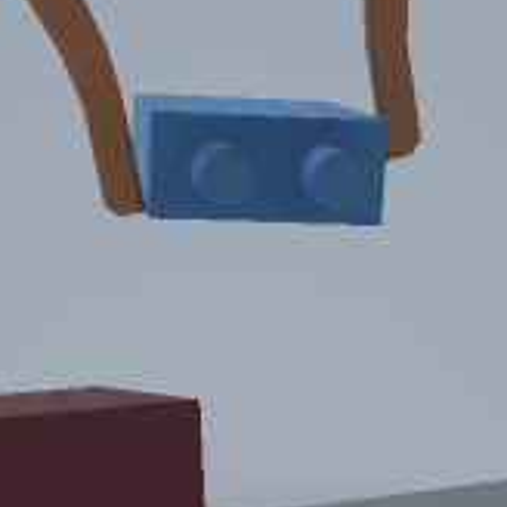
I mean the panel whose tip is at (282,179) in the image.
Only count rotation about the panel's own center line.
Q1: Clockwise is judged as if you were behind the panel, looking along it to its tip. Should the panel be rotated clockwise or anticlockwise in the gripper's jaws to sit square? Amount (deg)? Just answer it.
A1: 14° clockwise
